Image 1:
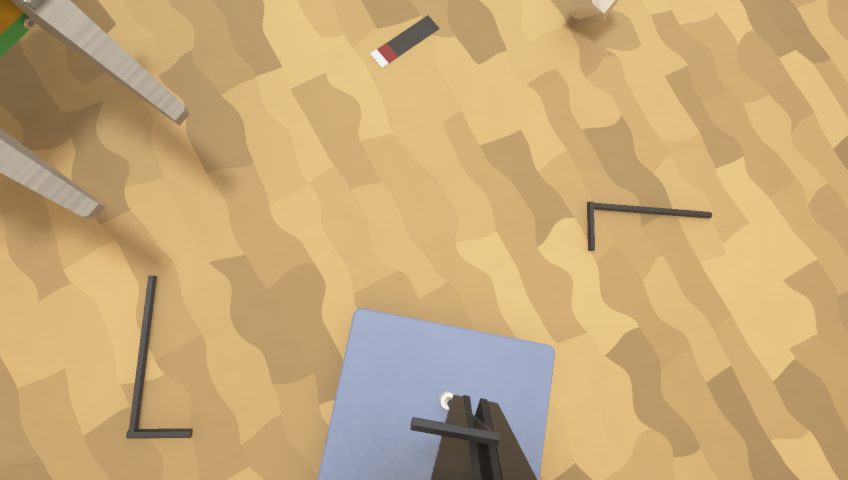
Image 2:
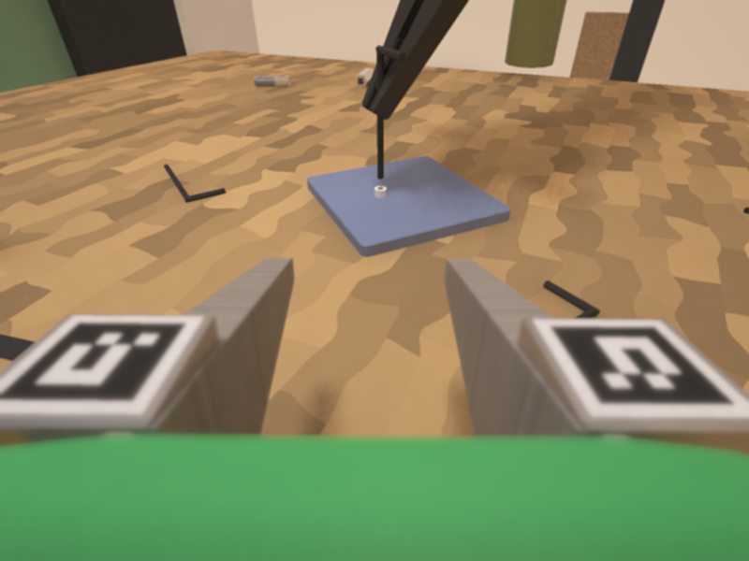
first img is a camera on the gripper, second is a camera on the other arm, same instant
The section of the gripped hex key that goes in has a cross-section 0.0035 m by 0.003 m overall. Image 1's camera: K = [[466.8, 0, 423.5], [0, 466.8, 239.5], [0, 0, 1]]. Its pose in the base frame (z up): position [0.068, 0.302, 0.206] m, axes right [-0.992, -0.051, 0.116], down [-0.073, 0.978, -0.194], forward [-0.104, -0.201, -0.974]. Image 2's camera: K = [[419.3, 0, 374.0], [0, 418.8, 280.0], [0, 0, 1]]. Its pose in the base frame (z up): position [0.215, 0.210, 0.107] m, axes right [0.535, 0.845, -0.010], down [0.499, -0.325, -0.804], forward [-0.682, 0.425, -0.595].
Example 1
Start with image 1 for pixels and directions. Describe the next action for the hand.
It's lined up and straight, so push it straight in.
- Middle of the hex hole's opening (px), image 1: (448, 401)
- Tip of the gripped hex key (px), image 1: (451, 403)
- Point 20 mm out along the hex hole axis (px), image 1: (457, 409)
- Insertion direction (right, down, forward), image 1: [-0.12, 0.19, 0.97]
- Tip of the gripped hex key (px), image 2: (380, 178)
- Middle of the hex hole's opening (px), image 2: (380, 188)
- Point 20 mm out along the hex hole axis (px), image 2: (380, 152)
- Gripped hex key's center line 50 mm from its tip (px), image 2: (380, 77)
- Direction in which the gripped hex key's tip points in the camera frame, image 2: [0.01, 0.80, 0.60]
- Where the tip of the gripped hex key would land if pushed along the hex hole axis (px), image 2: (380, 188)
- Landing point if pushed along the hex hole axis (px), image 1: (448, 401)
